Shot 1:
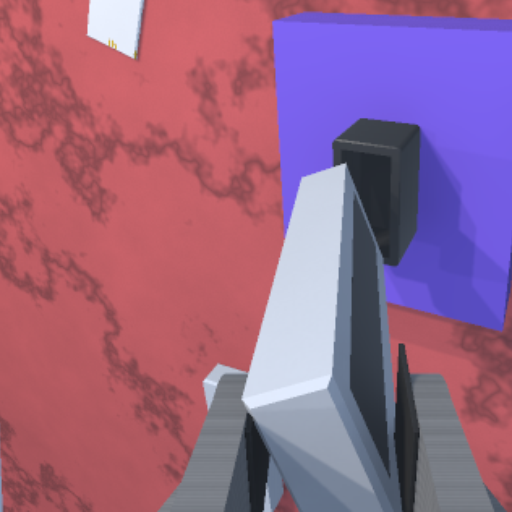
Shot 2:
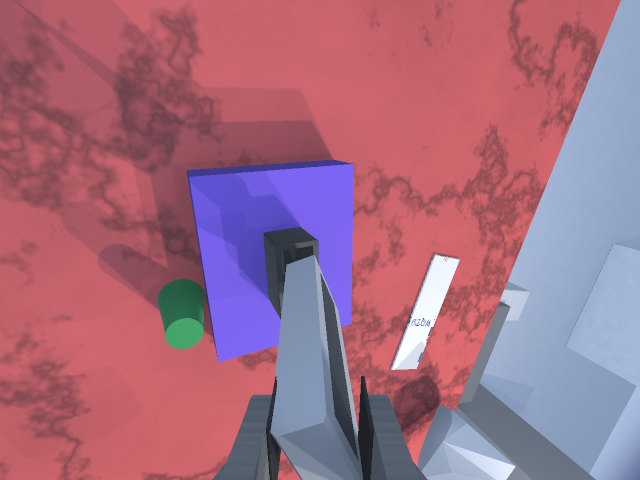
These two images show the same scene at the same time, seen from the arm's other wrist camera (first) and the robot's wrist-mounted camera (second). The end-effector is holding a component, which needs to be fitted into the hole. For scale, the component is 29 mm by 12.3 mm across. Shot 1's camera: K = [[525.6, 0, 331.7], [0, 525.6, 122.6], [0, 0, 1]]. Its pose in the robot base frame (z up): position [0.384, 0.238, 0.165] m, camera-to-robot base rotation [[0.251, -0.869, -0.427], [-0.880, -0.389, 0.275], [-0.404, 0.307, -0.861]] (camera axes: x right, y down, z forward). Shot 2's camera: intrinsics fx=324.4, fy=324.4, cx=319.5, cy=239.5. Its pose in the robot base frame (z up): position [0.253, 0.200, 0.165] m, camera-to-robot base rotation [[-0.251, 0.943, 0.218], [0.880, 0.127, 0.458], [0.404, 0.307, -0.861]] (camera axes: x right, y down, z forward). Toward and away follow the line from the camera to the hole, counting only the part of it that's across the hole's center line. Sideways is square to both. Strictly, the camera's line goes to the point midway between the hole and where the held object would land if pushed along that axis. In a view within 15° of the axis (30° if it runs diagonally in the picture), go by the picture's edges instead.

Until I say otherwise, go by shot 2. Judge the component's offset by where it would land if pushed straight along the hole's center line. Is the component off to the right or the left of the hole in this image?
The right
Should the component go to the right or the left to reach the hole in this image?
The left
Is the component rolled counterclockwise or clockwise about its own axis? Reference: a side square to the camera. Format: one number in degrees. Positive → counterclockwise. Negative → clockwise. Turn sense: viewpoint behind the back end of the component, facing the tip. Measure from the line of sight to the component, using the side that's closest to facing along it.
18
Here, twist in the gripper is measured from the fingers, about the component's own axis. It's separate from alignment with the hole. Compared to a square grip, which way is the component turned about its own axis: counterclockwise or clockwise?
counterclockwise
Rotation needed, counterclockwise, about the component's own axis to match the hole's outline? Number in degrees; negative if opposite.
-20
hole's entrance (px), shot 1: [365, 204]
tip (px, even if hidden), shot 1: [343, 216]
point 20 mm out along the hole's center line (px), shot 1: [337, 240]
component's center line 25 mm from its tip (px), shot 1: [339, 268]
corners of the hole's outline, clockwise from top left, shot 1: [340, 149], [391, 156], [389, 258], [342, 247]
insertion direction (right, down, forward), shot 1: [0.40, -0.31, 0.86]
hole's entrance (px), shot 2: [299, 280]
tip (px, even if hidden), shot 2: [313, 287]
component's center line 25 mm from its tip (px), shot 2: [315, 323]
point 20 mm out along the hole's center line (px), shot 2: [316, 301]
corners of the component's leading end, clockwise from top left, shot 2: [289, 264], [313, 256], [335, 307], [313, 315]
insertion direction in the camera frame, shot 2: [-0.40, -0.31, 0.86]
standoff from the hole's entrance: 8.4 mm
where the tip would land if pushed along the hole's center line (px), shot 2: [305, 278]
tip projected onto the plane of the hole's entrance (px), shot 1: [354, 203]
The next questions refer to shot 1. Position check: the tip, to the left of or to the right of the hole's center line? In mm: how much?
2.6 mm left
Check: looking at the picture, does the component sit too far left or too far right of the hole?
Too far left
